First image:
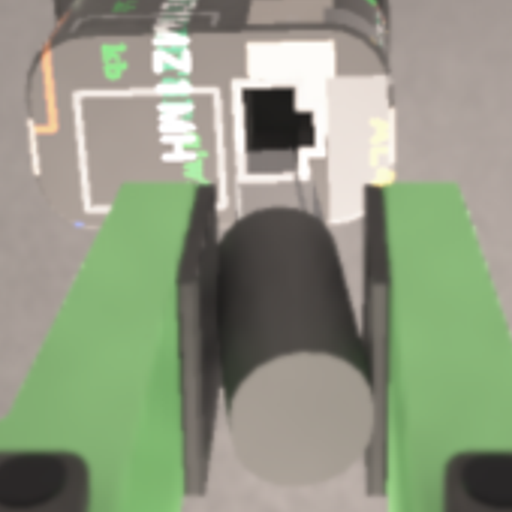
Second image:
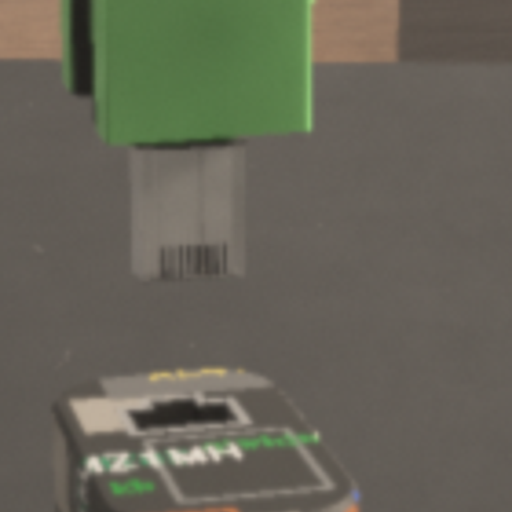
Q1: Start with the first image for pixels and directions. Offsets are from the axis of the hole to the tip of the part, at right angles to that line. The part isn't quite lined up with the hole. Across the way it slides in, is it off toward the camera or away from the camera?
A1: away
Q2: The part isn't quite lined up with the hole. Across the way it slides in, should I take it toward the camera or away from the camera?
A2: toward
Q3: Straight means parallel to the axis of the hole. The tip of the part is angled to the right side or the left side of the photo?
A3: It is angled to the left side.
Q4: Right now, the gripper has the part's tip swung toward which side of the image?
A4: Left
